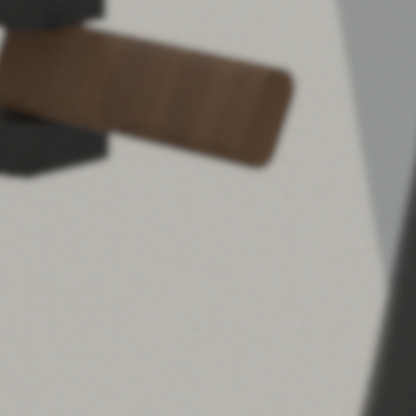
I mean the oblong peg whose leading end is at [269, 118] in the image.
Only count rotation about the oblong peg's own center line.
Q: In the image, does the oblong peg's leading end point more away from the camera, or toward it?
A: toward
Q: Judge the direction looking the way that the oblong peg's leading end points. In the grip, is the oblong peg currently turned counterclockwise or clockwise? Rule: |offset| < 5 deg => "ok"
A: counterclockwise
